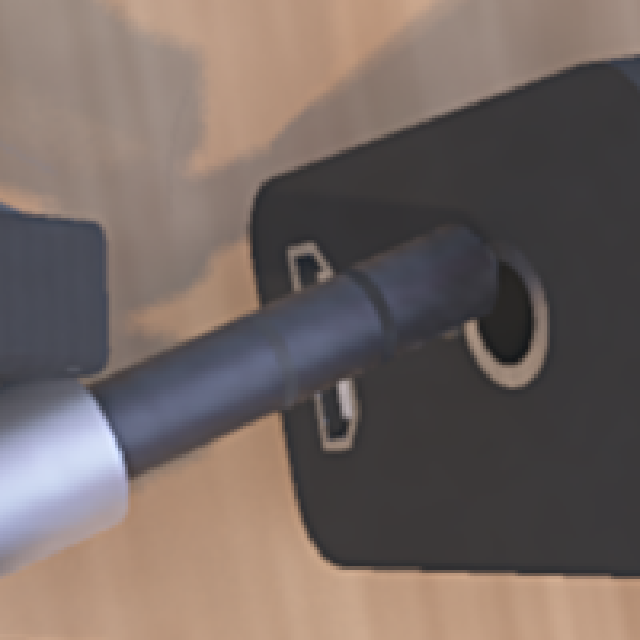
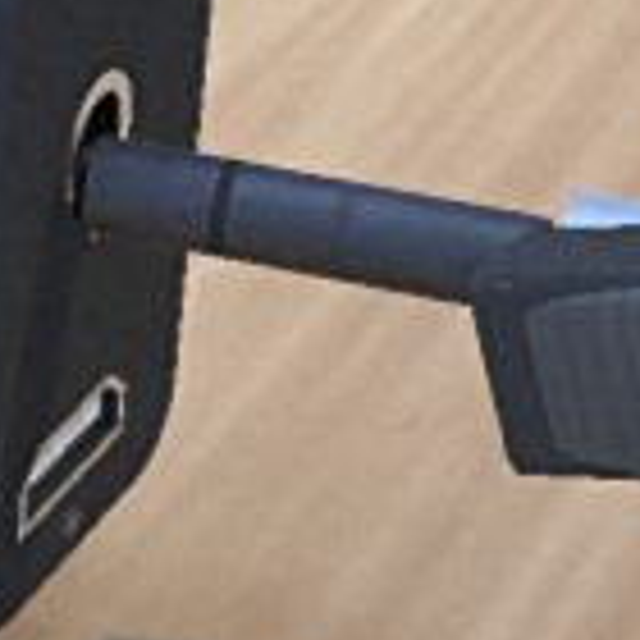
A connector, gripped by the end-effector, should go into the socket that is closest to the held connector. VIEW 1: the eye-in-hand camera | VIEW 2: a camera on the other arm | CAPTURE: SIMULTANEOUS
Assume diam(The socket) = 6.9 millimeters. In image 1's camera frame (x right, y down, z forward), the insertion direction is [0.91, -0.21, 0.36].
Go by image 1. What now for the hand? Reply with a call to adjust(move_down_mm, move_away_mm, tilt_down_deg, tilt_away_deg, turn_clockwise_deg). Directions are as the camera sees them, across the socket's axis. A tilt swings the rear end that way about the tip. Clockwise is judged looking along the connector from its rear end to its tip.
adjust(3.4, -1.2, -12, 0, 0)
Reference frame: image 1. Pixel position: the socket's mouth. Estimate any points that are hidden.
(504, 314)
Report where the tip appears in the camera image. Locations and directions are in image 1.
(477, 265)
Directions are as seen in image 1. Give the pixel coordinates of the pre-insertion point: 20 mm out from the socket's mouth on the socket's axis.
(230, 368)
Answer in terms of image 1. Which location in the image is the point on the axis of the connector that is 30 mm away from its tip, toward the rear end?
(82, 444)
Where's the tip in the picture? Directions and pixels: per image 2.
(81, 180)
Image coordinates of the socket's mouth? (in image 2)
(97, 140)
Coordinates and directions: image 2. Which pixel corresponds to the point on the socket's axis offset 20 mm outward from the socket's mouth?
(388, 227)
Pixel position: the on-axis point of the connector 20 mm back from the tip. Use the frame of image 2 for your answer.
(393, 240)
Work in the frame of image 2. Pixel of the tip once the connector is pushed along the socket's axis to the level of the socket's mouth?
(72, 178)
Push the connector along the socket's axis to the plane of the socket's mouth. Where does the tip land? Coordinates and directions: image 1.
(484, 263)
